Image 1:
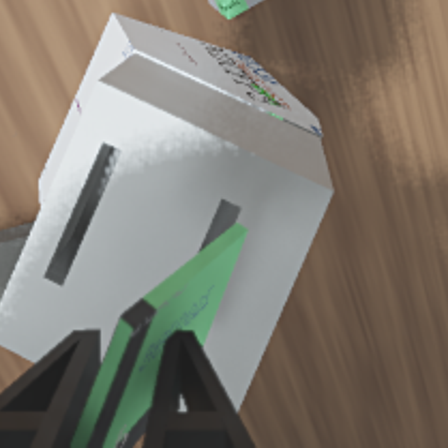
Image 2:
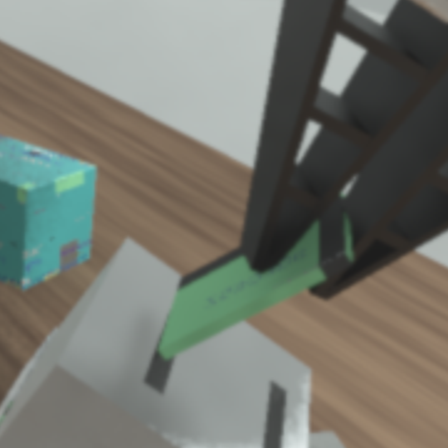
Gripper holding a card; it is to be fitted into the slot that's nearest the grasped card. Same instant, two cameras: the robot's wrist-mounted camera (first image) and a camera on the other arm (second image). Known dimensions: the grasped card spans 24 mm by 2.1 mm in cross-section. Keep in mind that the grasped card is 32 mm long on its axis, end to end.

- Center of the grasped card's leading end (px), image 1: (215, 297)
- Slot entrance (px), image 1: (201, 272)
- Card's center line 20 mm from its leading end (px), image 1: (146, 367)
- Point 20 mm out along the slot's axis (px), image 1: (181, 364)
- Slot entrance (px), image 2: (167, 348)
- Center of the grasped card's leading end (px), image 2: (172, 316)
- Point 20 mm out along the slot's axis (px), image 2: (239, 262)
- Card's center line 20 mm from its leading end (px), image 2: (279, 260)
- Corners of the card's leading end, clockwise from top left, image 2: (179, 278), (186, 287), (165, 360), (157, 350)
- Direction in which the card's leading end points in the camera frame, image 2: [-0.84, 0.45, 0.29]
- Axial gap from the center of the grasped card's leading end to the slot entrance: 6 mm
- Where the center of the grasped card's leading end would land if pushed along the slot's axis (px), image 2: (152, 341)
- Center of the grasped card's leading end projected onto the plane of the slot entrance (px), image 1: (219, 274)

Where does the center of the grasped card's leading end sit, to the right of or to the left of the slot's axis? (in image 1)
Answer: Right

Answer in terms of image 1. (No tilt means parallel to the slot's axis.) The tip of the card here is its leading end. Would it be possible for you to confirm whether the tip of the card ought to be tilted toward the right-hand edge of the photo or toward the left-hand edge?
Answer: It ought to be tilted toward the left-hand edge.

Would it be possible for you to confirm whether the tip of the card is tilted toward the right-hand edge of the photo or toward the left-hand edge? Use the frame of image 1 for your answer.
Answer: It is tilted toward the right-hand edge.

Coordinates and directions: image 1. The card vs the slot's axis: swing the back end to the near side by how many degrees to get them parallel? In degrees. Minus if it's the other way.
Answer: -5.5

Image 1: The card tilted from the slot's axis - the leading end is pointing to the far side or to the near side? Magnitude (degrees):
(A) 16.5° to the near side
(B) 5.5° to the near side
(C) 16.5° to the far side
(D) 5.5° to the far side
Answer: D

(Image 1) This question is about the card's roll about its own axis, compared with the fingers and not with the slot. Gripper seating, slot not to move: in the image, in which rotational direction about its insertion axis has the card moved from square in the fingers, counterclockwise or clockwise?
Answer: Clockwise

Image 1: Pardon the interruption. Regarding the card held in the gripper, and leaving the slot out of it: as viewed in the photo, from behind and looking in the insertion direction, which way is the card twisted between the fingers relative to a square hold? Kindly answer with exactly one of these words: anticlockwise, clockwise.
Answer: clockwise

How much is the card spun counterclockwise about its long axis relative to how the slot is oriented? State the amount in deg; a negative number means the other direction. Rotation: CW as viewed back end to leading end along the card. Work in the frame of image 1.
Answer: +2.4

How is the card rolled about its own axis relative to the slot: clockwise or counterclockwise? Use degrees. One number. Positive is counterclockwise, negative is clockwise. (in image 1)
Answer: +2.4

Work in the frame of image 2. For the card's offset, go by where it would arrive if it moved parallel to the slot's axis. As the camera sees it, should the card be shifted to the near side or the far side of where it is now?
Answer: the far side

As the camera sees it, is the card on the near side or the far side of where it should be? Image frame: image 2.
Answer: the near side

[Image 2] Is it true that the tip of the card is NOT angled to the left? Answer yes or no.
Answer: no

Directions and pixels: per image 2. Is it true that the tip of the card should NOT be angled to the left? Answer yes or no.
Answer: yes
